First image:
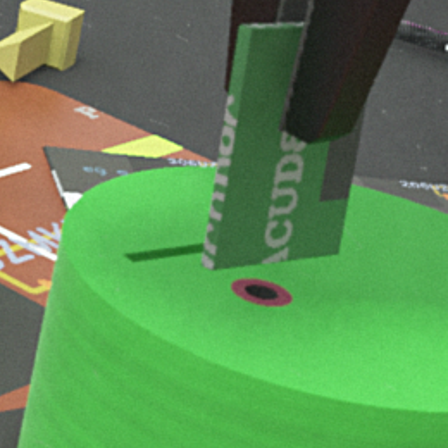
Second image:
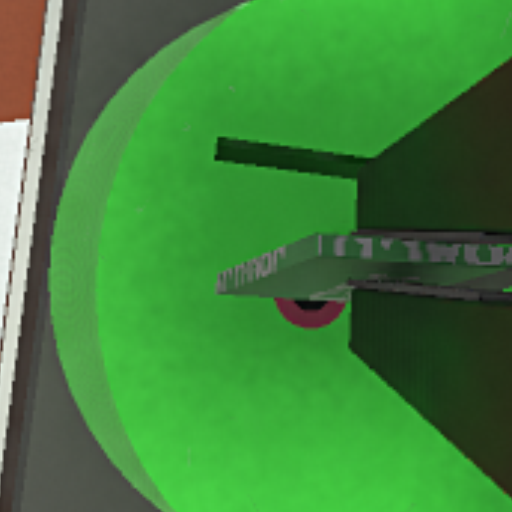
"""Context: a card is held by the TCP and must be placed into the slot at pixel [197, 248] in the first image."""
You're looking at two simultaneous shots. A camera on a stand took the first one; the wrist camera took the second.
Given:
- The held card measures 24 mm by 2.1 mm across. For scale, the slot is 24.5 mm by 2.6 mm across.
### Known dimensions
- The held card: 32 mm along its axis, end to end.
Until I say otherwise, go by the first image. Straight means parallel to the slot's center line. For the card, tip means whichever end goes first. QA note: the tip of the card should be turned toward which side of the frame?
Left

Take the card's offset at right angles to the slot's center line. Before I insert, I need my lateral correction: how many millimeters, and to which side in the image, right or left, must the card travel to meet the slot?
9.9 mm, left

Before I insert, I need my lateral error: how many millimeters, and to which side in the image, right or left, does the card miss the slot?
9.9 mm, right

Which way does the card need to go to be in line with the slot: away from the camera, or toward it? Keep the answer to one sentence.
It needs to go away from the camera.

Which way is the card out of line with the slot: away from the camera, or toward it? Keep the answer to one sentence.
It is out of line toward the camera.

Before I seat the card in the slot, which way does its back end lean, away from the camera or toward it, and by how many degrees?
Away from the camera, by 8 degrees.

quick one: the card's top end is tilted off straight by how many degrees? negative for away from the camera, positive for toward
-8°

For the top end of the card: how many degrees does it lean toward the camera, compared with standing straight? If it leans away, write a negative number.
-8°
